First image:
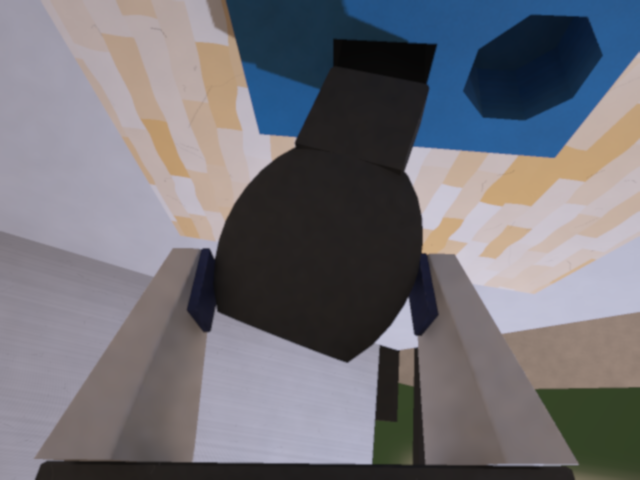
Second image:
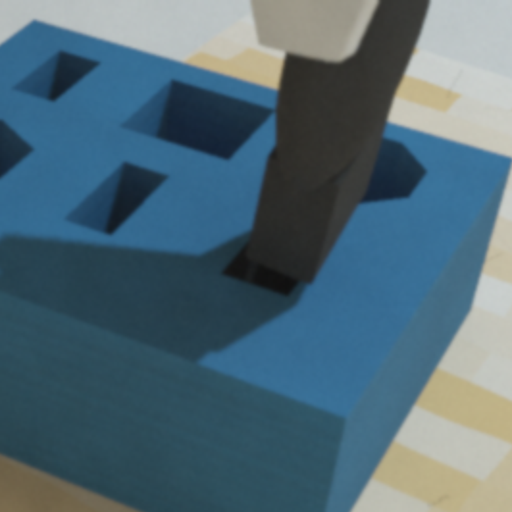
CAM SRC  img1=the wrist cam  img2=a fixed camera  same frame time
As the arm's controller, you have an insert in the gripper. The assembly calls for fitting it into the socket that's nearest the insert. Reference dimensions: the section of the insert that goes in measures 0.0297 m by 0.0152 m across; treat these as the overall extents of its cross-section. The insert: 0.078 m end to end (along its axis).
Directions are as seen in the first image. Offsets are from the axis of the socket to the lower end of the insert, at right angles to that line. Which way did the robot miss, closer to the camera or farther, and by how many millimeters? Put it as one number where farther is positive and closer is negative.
+4 mm
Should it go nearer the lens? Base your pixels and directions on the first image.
Yes
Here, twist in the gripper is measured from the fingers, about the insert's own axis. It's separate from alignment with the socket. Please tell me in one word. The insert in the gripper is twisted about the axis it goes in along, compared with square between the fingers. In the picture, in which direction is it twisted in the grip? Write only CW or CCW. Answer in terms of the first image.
CCW
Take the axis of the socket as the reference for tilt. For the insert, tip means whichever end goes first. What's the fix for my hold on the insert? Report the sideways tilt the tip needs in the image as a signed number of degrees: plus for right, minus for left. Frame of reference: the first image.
-13°
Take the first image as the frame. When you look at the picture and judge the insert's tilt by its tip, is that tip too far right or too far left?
The tip is too far right.
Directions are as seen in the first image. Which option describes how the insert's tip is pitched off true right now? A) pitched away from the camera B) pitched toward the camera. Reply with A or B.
B
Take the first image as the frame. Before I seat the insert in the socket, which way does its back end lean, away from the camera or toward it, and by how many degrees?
Away from the camera, by 7 degrees.
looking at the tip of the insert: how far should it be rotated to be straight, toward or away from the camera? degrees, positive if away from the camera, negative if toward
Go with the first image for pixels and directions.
+7°
